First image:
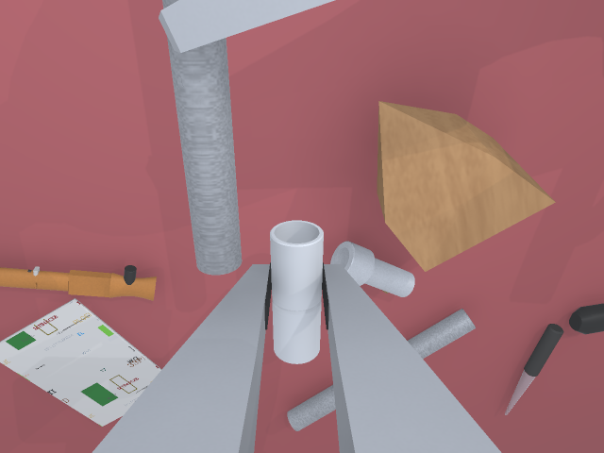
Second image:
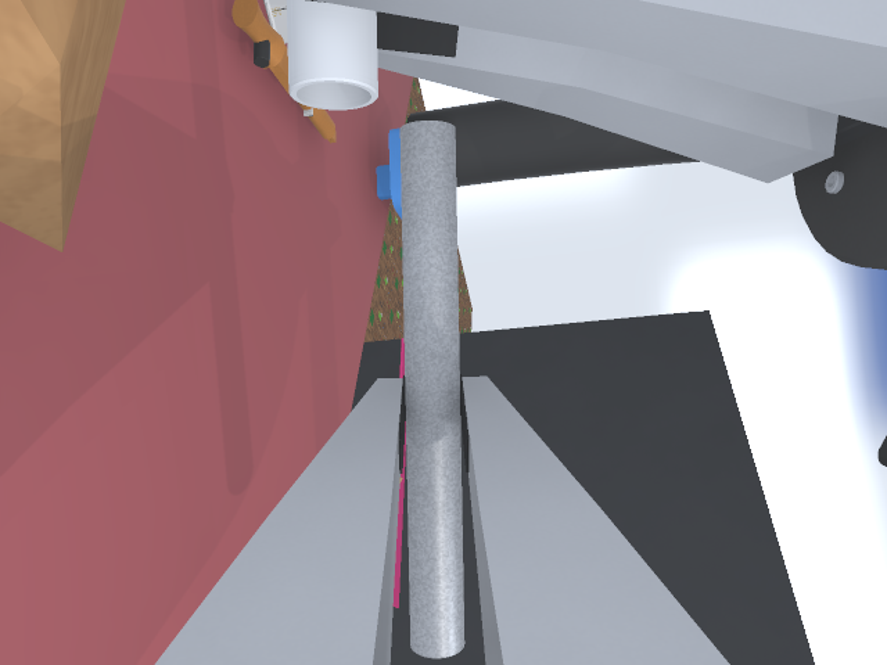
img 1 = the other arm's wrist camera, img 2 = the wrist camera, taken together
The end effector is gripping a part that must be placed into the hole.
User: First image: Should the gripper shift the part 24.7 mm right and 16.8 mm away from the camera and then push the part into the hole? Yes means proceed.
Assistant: Yes. It's already straight, so go ahead.
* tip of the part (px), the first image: (219, 262)
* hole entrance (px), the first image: (296, 232)
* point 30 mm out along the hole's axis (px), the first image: (296, 145)
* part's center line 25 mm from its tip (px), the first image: (211, 184)
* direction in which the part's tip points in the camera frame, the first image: [0.00, 0.87, 0.48]
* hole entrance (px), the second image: (334, 96)
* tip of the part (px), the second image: (427, 129)
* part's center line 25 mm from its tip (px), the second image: (429, 233)
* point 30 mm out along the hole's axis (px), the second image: (337, 243)
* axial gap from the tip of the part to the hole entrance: 0.1 mm
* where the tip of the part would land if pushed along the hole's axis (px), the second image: (427, 128)
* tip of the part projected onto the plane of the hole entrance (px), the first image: (219, 262)
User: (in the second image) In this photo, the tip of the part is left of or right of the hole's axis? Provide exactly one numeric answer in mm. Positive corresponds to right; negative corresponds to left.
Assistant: 20.5
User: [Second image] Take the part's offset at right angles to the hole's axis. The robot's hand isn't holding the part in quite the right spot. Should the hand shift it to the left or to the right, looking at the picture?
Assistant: It should shift it to the left.
